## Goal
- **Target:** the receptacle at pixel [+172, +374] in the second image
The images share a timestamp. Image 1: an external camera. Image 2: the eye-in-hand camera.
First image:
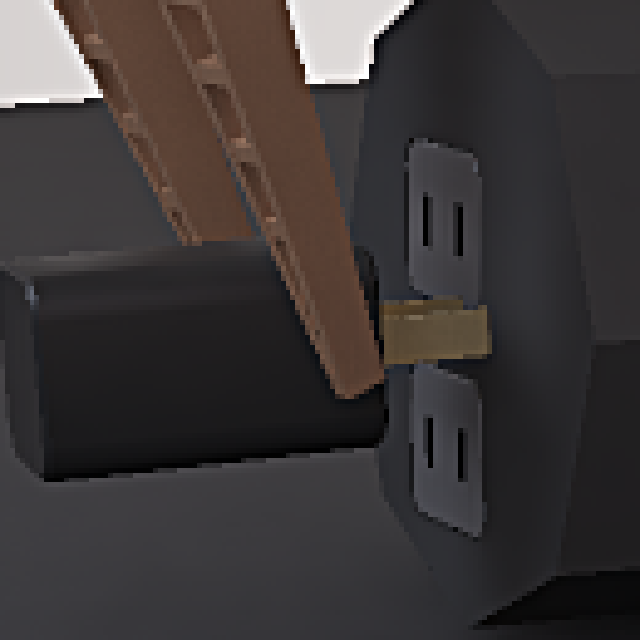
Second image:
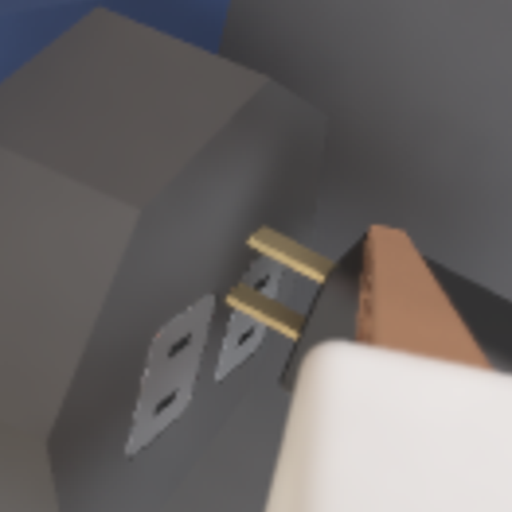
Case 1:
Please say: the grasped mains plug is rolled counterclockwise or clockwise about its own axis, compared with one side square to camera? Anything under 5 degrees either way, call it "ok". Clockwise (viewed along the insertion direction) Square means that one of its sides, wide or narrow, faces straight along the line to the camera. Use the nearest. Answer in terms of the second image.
Counterclockwise
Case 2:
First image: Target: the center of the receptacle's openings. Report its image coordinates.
(442, 225)
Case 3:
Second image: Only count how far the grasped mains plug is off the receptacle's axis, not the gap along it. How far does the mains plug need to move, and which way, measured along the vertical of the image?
23.6 mm toward the bottom
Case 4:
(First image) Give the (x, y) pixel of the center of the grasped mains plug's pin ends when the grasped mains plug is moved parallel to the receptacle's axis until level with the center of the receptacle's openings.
(497, 324)
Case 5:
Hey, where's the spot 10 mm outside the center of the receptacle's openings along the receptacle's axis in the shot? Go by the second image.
(220, 398)
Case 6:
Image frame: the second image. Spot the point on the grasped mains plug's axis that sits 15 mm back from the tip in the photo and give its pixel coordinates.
(316, 301)
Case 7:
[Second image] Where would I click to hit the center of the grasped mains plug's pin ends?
(243, 263)
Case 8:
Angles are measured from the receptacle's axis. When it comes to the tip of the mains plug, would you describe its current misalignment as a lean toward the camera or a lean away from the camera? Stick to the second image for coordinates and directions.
Toward
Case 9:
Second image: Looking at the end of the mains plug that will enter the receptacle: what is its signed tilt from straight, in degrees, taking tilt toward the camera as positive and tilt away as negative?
5.4°
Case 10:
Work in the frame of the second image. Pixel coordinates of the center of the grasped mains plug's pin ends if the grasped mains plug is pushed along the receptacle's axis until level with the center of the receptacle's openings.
(228, 256)
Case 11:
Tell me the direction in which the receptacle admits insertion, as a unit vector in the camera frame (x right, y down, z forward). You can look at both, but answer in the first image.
[0.89, -0.09, 0.45]
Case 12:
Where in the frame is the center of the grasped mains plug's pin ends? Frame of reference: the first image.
(476, 325)
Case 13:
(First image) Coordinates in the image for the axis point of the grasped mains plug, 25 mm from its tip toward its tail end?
(300, 343)
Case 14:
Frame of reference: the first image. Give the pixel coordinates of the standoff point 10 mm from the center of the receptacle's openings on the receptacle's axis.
(376, 228)
